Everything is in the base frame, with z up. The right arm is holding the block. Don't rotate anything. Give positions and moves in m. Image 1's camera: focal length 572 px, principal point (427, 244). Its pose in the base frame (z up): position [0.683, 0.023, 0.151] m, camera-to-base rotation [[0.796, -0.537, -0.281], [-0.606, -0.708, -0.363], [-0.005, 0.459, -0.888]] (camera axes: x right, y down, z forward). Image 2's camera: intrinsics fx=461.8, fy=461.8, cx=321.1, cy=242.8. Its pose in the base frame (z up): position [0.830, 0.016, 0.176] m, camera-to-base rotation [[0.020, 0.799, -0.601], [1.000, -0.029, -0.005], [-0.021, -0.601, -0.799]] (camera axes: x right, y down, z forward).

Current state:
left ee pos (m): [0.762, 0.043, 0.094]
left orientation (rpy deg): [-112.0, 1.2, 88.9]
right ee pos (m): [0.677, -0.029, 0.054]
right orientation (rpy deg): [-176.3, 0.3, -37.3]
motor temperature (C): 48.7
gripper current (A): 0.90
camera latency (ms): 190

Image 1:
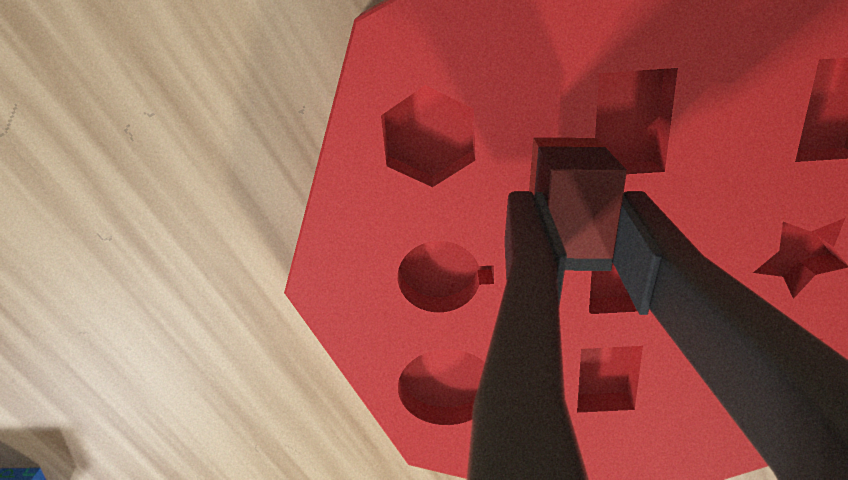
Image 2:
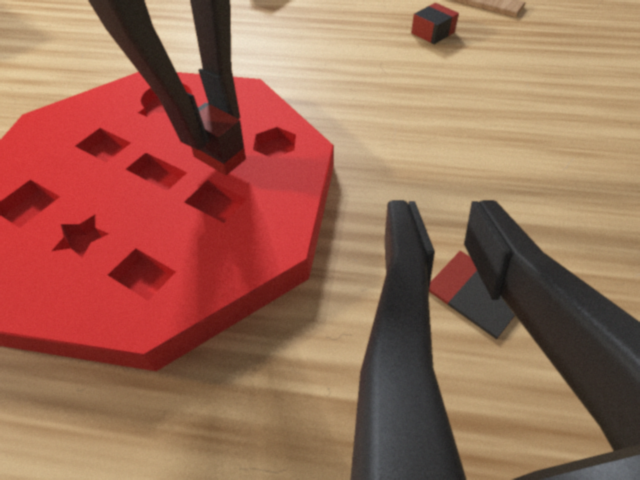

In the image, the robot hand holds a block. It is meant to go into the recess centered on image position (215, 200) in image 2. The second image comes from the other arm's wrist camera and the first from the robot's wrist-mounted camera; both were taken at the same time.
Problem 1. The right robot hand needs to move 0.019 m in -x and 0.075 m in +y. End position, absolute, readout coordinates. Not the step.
[0.658, 0.046, 0.054]
